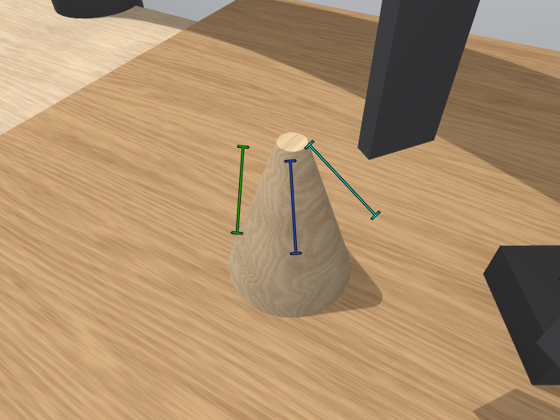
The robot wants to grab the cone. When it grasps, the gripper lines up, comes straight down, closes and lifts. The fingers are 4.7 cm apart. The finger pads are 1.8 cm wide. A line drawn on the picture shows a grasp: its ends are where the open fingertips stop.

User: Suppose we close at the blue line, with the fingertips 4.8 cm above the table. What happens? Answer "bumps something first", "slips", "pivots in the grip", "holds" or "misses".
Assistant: holds
